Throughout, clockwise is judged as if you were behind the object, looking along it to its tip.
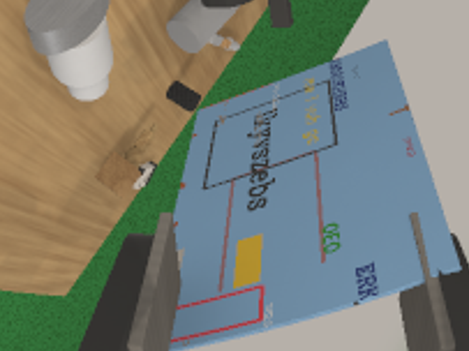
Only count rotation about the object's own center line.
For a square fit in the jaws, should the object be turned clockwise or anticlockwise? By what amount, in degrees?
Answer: 23 degrees clockwise
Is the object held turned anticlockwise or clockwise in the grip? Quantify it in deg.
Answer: 23 degrees anticlockwise
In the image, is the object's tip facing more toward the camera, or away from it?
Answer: Away
